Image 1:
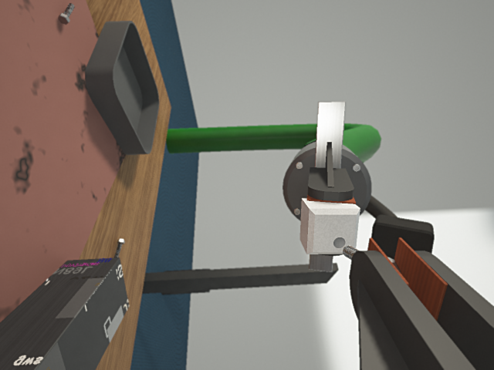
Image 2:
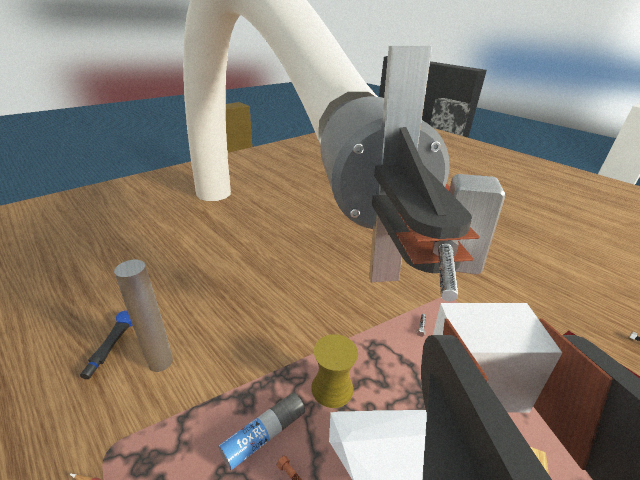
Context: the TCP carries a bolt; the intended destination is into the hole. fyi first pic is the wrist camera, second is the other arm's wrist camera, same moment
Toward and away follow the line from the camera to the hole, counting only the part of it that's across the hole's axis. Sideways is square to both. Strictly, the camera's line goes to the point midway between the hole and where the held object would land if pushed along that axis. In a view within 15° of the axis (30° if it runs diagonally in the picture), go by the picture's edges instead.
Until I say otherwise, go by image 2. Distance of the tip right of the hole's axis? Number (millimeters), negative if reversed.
1

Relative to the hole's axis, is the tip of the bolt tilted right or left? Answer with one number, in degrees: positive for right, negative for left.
-13

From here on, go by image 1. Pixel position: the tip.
[348, 251]

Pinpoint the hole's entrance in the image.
[339, 242]

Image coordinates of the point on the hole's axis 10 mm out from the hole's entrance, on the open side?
[347, 253]

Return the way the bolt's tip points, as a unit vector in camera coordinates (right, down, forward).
[-0.07, 0.00, 1.00]

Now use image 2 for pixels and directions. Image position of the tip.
[449, 296]

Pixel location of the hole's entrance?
[456, 321]

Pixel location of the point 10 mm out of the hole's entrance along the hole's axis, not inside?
[445, 296]

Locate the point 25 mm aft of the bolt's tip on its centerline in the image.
[445, 246]

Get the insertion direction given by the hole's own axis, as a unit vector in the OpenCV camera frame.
[0.00, 0.54, -0.84]

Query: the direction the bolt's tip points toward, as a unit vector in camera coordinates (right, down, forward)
[-0.23, 0.57, -0.79]

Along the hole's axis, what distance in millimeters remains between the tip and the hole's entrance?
10 mm

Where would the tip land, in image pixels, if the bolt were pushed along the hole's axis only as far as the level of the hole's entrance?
[461, 321]

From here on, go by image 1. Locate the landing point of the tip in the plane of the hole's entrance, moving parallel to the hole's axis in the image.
[339, 240]

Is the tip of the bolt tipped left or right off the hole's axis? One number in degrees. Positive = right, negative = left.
-11

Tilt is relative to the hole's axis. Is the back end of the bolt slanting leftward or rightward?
It slants rightward.
